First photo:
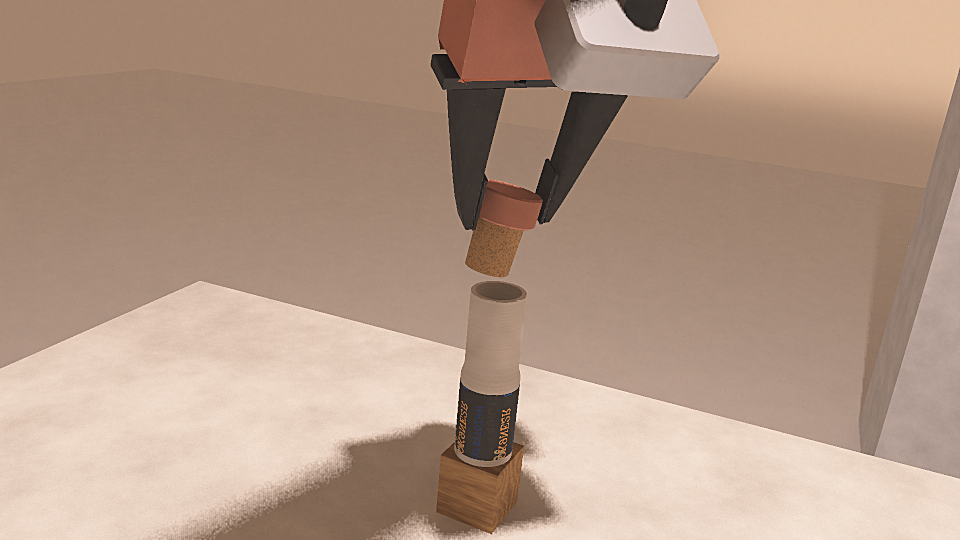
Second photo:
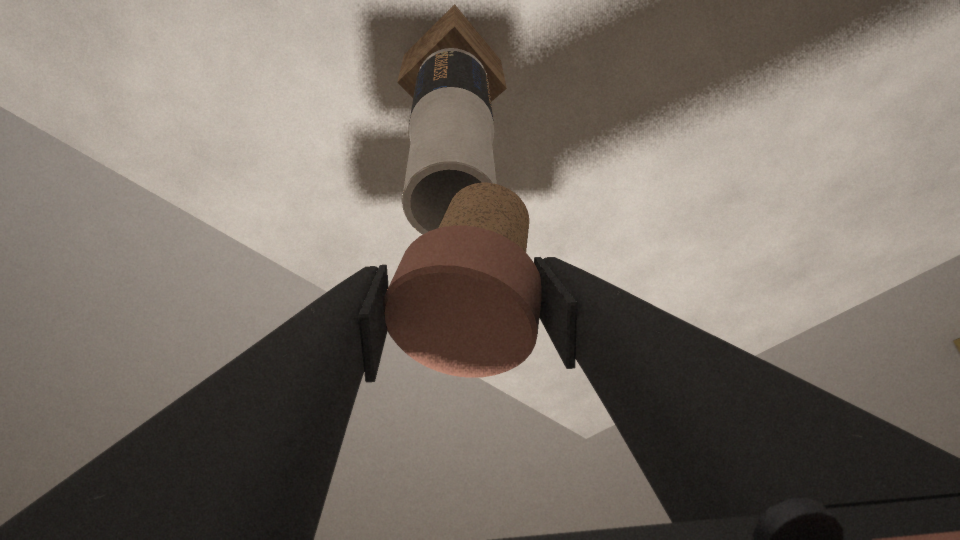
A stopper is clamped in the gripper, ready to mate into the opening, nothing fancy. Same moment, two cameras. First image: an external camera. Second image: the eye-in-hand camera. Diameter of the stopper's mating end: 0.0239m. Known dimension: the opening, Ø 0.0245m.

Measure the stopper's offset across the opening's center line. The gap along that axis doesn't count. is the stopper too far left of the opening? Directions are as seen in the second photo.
no

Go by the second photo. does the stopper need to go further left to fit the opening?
yes

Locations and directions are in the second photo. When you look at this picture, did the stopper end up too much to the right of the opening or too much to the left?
right

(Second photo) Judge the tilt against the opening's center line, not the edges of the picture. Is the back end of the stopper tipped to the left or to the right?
left

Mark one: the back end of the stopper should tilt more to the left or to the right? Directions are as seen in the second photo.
right

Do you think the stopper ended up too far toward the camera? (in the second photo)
Yes

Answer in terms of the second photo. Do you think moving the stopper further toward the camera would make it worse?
Yes

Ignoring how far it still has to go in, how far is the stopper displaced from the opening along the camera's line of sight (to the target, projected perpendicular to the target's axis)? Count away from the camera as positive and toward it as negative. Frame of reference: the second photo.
-5 mm
